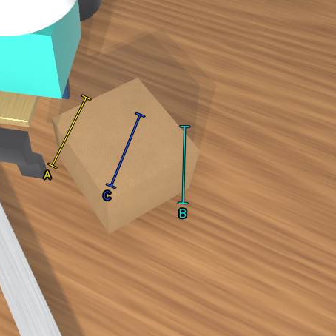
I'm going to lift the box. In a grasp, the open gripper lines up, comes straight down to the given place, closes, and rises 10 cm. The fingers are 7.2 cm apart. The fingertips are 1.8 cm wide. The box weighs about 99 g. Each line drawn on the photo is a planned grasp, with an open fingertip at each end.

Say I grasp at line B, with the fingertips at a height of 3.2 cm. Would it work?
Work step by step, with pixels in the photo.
Open fingertips: (182, 203) and (184, 126)
Way in: clear.
The fingers overlap it by 2.7 cm from their tips.
They meet a corner or a slope.
That's too steep for friction to hold.
Answer: No.
